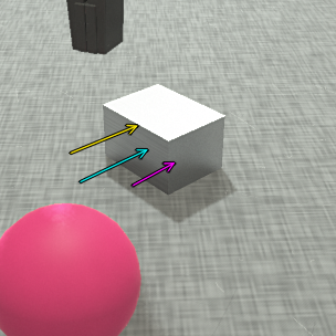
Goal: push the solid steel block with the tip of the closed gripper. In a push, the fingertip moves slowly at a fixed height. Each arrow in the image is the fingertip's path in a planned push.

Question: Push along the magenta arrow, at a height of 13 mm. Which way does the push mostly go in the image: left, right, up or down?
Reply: right

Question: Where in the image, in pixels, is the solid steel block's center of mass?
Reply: (162, 136)

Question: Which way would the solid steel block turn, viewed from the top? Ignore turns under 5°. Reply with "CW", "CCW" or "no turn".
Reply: CCW
